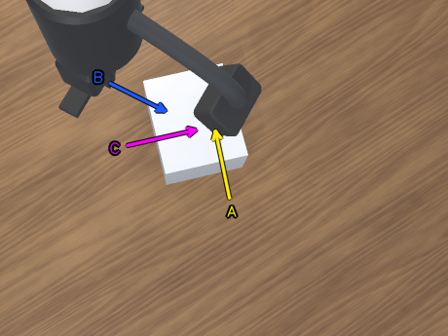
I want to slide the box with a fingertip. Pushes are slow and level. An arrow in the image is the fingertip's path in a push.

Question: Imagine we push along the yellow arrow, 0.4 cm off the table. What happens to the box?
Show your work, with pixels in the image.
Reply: The push goes from (229, 198) to (215, 131).
In the image, it goes mostly up.
The center of mass is at (193, 125). Projected to the push's height, it's at (193, 131).
The push's line passes right of the center of mass.
Pushing up, right of the center of mass, turns it counterclockwise.
Answer: It slides, and turns counterclockwise by about 35° (seen from above).
